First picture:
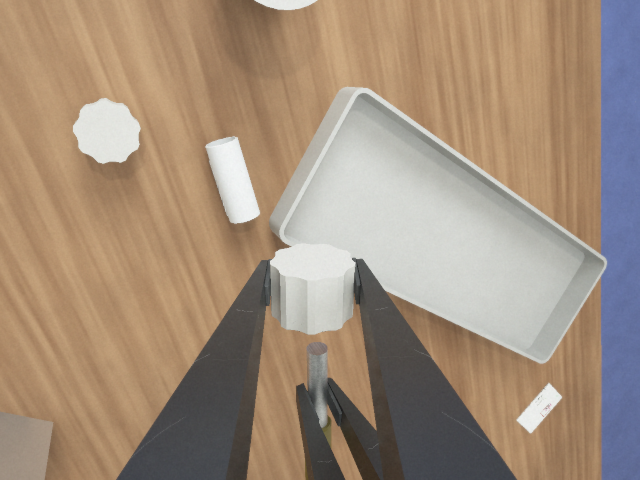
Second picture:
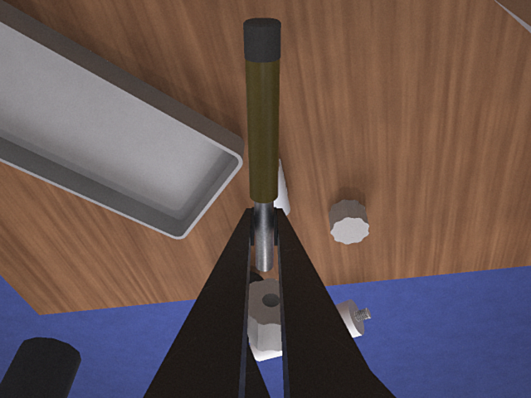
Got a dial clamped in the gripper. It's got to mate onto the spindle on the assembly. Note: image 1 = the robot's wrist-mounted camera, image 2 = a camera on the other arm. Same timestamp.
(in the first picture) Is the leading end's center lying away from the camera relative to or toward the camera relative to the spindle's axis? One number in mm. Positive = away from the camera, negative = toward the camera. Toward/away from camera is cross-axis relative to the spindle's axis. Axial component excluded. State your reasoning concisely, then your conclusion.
The first picture: leading end at [312, 311], spindle at [317, 348]
The second picture: leading end at [271, 300], spindle at [264, 265]
Let g be the gap along the axis, d the offset away from the first picture's camera, and s the offset to the right in the first picture
s ≈ -1.6 mm
In the first picture it looks 12.4 mm out along the axis: 0.78 g + 0.62 d = 12.4
In the second picture it looks 15.9 mm out along the axis: 0.73 g - 0.65 d + 0.22 s = 15.9
Solving: g = 18.9 mm, d = -3.8 mm
Answer: -3.8

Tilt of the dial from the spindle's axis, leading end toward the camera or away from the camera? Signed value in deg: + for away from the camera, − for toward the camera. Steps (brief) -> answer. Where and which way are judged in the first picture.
If it were straight, the dial would be seen about 56° from end-on
It's seen about 58° from end-on
Its back end leans 58 - 56 = 2° away from the camera, so its leading end points toward the camera
Answer: -2
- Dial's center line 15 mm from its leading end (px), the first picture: [312, 273]
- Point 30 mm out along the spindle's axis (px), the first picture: [316, 278]
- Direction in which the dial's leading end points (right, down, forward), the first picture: [-0.01, 0.92, 0.40]
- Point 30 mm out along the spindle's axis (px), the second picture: [265, 311]
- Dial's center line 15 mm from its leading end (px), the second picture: [269, 320]
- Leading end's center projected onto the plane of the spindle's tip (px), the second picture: [271, 270]
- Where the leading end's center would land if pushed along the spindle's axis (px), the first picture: [312, 355]

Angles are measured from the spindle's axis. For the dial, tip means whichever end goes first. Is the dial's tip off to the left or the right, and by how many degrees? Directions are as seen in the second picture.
The right, 2°

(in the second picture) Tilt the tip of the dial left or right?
Left
